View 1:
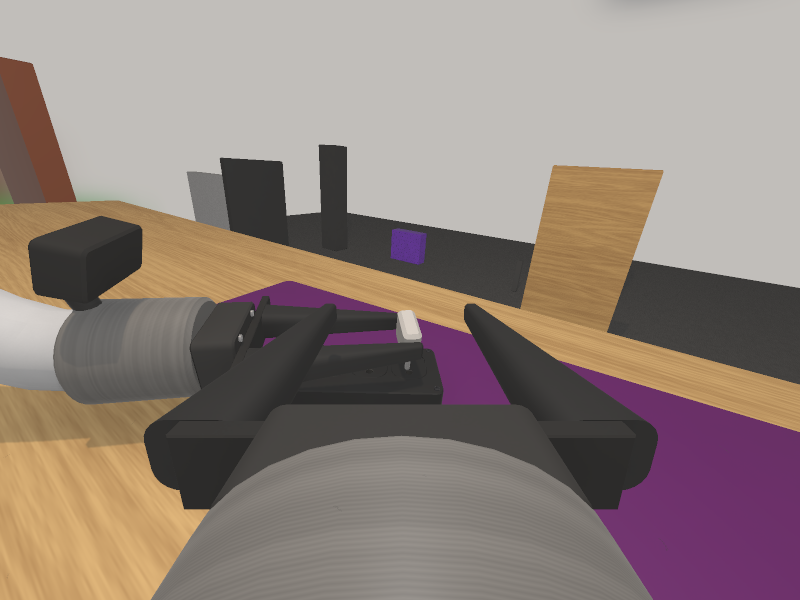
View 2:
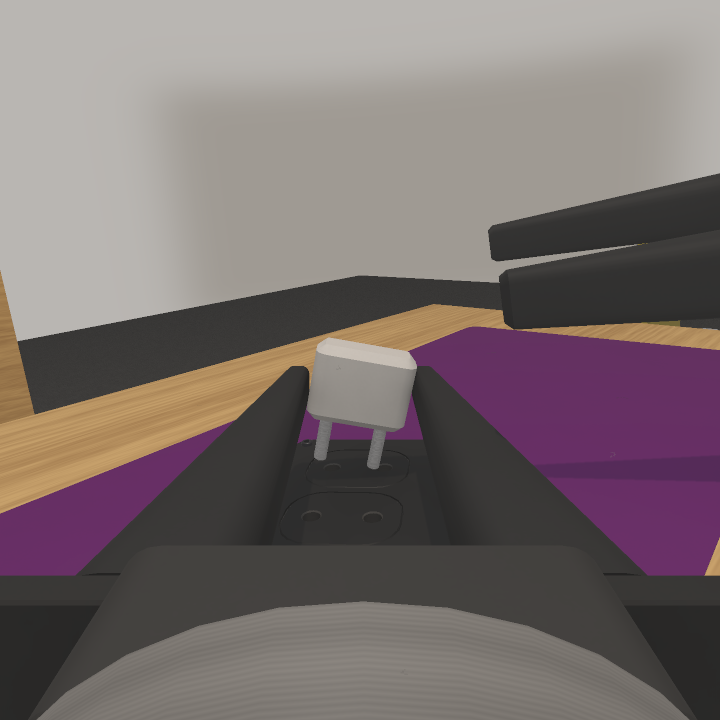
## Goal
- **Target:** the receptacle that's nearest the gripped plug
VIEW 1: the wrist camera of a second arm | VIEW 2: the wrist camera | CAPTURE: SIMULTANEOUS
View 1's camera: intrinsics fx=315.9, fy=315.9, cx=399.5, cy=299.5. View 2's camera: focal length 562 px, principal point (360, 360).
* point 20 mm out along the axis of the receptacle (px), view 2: (354, 415)
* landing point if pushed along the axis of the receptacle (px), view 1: (404, 362)
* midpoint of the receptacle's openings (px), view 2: (357, 467)
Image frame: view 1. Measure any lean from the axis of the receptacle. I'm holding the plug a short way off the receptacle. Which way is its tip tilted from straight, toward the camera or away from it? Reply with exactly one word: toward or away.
away
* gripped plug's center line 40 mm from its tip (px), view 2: (366, 356)
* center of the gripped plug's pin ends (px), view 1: (404, 359)
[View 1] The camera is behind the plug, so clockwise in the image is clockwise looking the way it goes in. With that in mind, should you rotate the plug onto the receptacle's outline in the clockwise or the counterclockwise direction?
Rotate it in the clockwise direction.
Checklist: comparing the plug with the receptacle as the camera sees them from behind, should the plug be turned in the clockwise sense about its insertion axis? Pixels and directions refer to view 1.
Yes
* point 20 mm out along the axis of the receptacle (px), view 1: (410, 345)
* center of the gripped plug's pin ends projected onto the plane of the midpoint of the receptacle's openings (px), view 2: (346, 471)
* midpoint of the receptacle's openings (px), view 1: (408, 365)
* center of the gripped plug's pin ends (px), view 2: (346, 462)
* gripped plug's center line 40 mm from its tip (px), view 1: (409, 324)
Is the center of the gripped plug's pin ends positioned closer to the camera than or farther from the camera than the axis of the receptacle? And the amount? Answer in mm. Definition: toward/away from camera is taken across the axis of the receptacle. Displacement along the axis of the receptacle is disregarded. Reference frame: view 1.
farther, 3 mm
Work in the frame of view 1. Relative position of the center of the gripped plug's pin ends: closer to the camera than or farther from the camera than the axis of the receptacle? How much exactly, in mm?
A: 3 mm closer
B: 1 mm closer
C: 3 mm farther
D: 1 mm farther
C
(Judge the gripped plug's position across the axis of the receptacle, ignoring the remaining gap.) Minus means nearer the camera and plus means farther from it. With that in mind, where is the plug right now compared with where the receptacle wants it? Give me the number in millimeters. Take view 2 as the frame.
-2 mm
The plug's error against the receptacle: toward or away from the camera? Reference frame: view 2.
Toward
